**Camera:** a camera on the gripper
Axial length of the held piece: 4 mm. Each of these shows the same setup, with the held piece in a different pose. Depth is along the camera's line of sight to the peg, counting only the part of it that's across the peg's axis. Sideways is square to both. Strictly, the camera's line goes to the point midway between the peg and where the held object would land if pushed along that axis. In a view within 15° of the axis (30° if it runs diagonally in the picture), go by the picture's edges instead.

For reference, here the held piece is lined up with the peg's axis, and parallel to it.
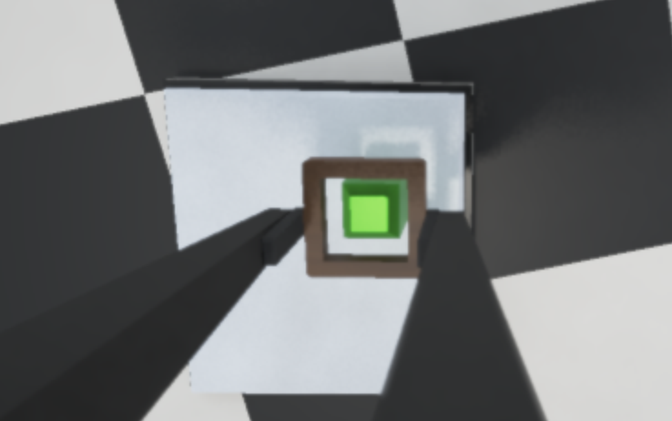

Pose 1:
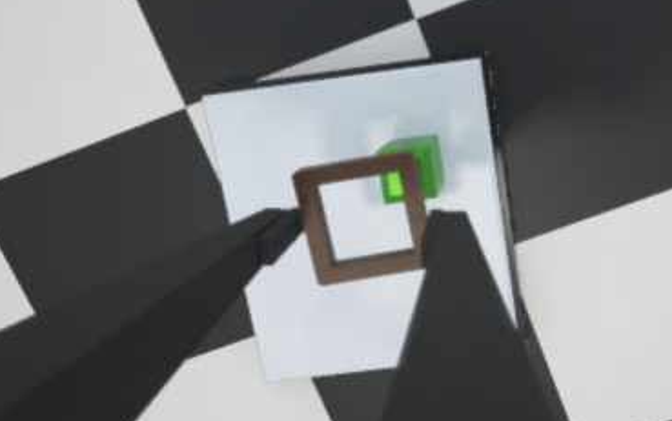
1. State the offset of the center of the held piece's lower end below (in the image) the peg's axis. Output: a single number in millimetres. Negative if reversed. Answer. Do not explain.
5
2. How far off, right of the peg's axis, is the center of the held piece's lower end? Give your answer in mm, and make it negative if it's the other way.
-6
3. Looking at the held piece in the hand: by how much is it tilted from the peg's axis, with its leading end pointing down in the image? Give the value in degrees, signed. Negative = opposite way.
-1
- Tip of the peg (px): (405, 177)

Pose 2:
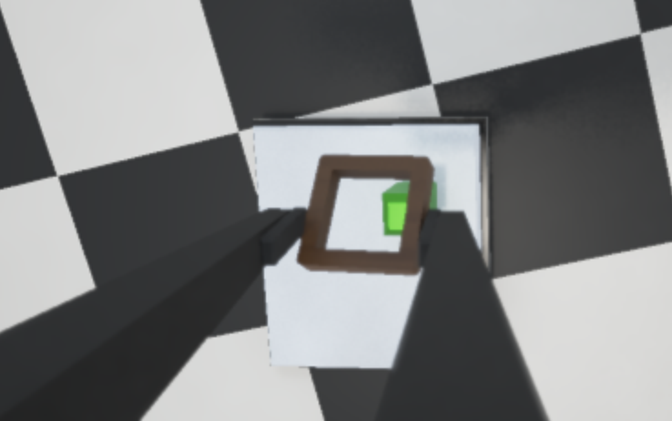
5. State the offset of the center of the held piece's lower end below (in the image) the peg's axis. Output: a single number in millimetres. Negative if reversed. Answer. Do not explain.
-8
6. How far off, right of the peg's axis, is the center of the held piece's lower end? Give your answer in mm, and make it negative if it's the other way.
3
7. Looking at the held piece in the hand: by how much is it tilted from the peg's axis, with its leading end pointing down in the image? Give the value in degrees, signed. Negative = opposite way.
34
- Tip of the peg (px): (402, 216)

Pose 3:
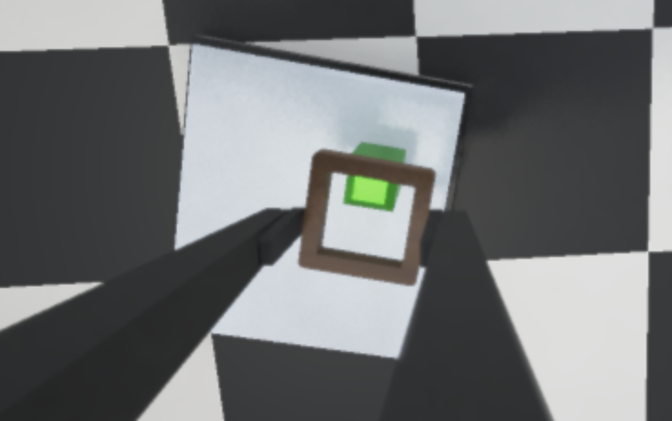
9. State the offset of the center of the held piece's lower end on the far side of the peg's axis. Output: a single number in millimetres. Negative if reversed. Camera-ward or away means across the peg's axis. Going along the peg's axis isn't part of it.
0
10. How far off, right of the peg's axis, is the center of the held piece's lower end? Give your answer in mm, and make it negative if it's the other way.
2
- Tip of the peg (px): (370, 186)

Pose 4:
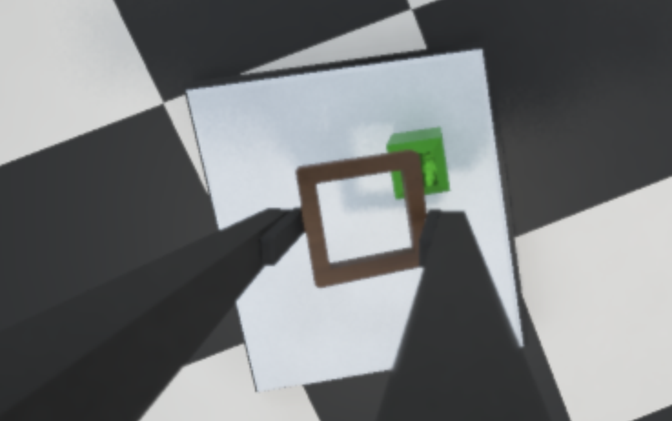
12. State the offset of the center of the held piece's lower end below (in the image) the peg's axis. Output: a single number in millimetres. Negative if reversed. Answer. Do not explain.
7
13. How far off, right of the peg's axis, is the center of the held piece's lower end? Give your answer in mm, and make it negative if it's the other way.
-9
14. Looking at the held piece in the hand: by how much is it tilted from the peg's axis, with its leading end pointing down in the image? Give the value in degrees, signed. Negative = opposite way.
4
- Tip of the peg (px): (418, 170)

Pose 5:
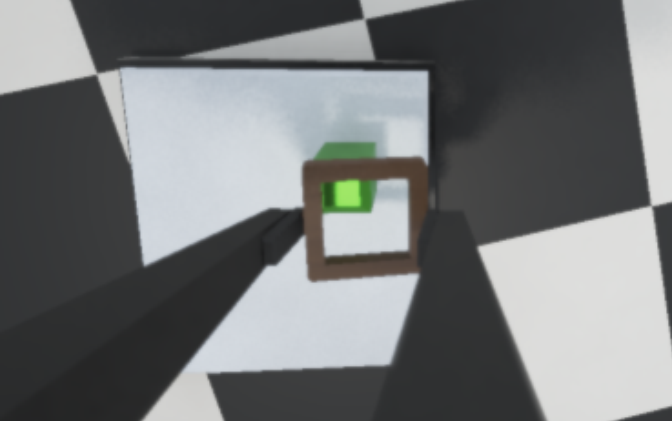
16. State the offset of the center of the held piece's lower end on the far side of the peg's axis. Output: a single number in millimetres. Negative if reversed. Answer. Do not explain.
2
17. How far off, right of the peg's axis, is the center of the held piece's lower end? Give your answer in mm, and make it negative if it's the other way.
6
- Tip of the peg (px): (341, 189)

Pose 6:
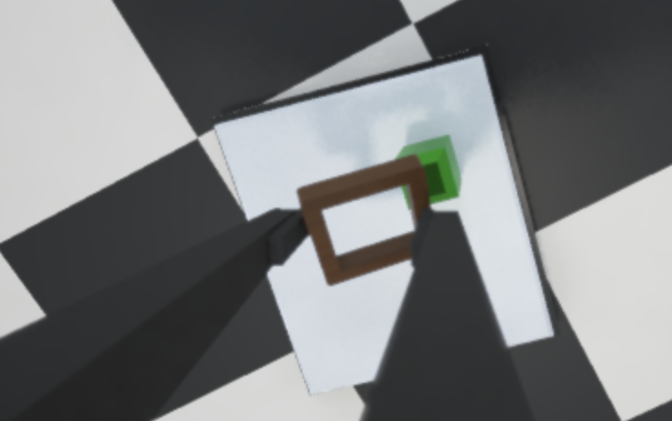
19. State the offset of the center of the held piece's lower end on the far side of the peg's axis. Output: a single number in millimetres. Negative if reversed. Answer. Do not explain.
8
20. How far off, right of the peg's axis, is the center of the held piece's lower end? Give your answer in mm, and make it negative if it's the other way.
-6
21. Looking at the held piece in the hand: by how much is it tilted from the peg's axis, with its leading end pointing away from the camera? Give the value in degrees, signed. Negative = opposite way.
-13
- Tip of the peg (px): (425, 181)

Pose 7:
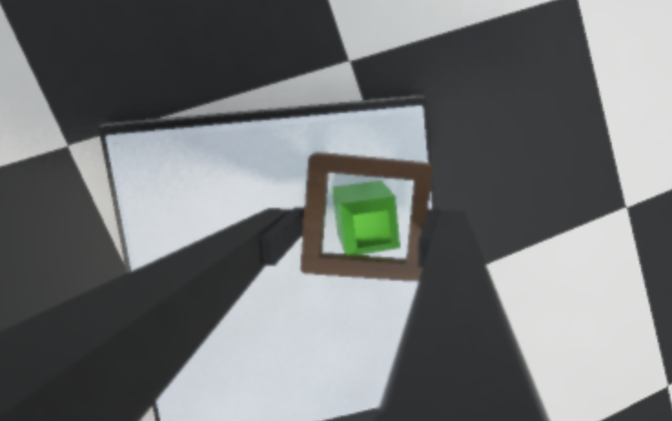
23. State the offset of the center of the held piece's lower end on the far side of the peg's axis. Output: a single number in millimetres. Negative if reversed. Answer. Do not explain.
-4
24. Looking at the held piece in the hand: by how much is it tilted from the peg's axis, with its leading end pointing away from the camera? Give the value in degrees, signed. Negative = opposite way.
9
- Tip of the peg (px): (372, 229)
